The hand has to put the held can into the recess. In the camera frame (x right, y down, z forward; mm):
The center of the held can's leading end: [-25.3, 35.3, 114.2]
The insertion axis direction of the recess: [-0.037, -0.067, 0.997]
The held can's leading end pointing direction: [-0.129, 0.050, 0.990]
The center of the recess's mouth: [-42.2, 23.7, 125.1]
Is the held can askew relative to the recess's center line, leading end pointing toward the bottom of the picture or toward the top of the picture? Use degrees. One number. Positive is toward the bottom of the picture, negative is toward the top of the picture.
6.6

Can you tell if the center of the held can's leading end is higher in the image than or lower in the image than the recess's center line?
Lower

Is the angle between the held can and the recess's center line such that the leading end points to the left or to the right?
Left

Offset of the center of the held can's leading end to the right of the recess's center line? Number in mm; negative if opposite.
16.4
